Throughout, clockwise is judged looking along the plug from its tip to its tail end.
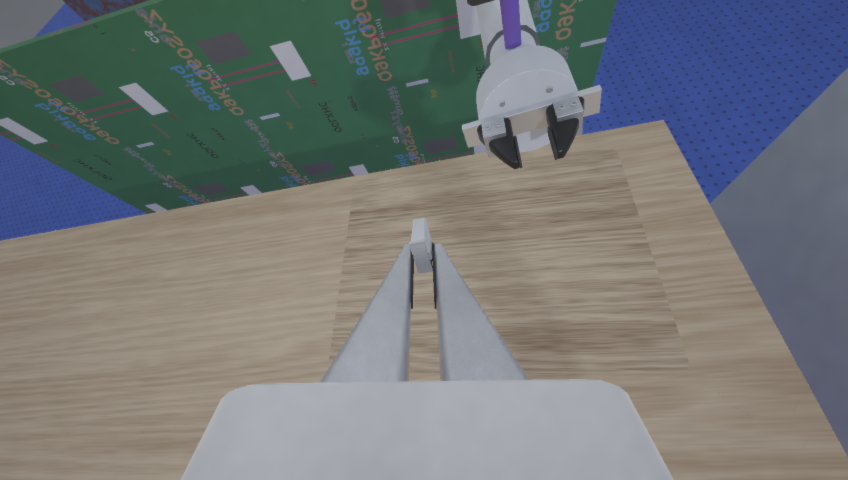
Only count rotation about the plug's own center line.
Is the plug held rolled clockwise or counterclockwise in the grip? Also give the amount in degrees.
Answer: Clockwise, 13.6°
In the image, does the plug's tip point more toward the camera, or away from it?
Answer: Away
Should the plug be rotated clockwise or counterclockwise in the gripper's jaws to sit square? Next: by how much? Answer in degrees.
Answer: Counterclockwise, 13.6°
